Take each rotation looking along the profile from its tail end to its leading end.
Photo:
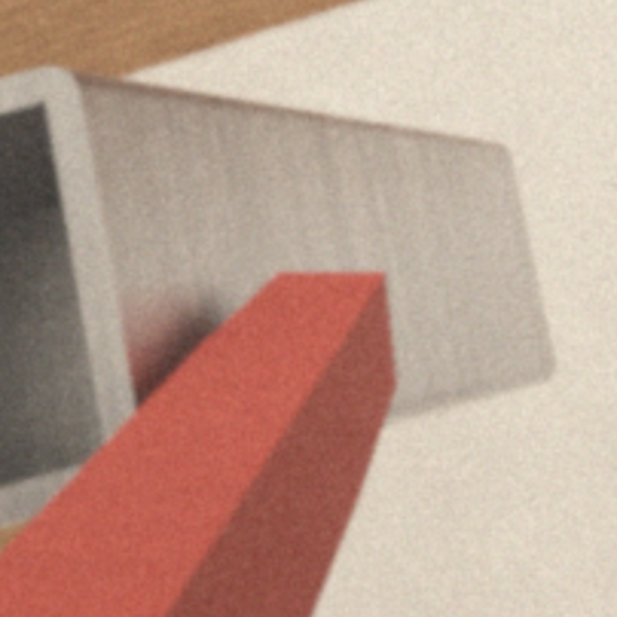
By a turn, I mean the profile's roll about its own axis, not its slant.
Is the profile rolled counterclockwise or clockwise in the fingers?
counterclockwise
